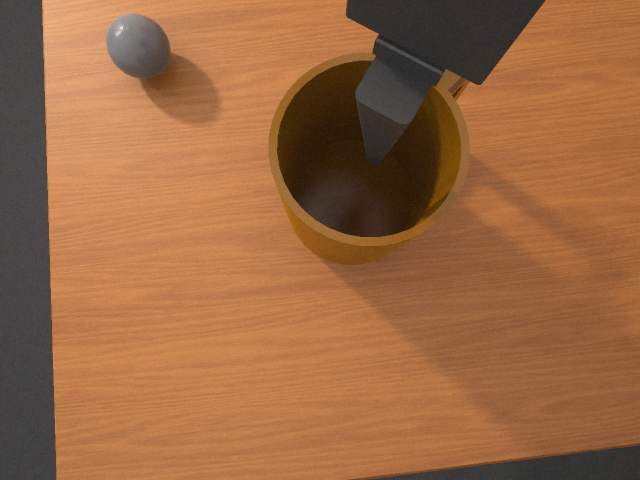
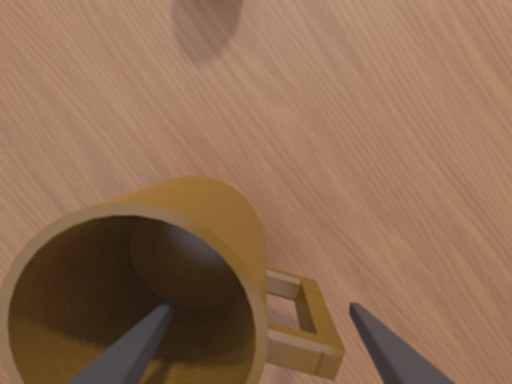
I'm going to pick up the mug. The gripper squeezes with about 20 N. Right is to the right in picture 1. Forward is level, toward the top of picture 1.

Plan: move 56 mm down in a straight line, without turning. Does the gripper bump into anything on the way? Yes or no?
No
